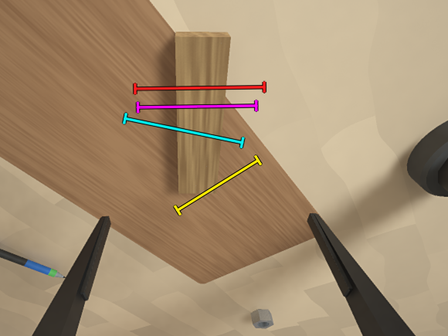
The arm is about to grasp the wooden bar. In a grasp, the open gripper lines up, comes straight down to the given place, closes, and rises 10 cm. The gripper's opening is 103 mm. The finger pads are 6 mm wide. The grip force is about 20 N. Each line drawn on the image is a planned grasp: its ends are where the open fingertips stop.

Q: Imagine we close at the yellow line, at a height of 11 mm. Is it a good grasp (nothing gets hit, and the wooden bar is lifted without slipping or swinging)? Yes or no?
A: No
